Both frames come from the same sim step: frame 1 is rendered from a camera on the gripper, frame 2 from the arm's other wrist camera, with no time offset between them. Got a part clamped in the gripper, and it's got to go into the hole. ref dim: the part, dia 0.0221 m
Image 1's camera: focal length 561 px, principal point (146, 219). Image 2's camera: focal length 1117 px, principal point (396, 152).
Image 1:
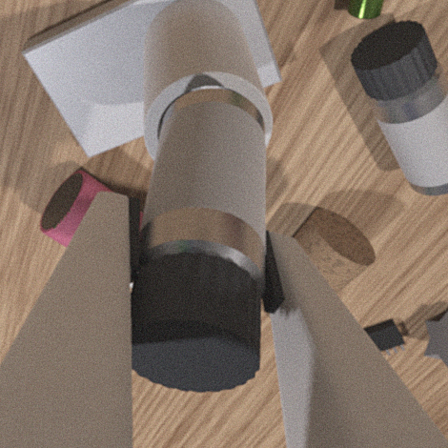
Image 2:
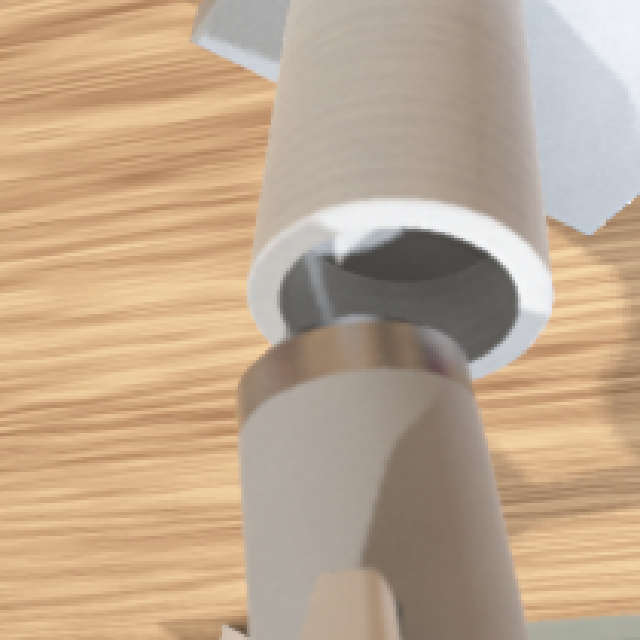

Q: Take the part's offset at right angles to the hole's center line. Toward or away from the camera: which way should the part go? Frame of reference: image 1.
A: Away from the camera
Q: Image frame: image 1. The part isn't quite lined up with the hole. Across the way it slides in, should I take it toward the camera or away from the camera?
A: away
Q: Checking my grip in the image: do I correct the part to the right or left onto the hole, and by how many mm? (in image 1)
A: Left, 1 mm
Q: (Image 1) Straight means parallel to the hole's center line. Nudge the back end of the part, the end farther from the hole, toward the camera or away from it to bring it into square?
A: Toward the camera
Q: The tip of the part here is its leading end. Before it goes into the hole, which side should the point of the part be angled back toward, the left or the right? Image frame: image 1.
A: It should be angled back toward the left.
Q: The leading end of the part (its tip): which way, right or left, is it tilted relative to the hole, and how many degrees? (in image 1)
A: Right, 10°
